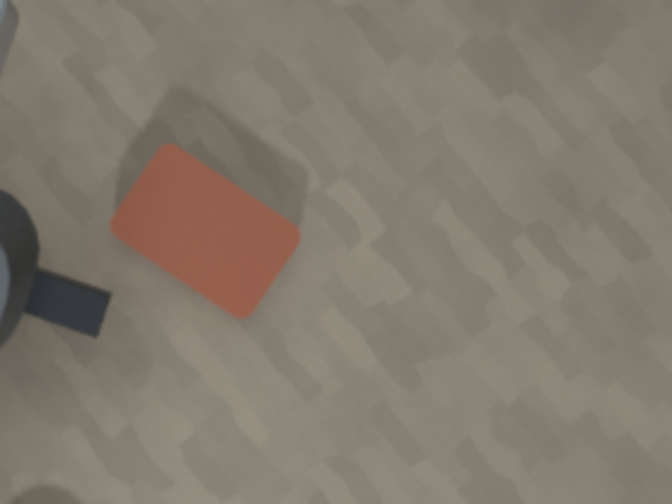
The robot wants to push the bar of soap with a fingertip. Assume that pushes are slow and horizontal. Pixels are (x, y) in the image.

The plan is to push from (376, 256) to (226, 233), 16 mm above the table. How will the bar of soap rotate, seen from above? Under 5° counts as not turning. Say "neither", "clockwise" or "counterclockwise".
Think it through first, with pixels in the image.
In the image, it goes mostly left.
The center of mass is at (205, 231).
The push's line passes through the center of mass.
Pushing left, through the center of mass, slides it with almost no turn.
Answer: neither
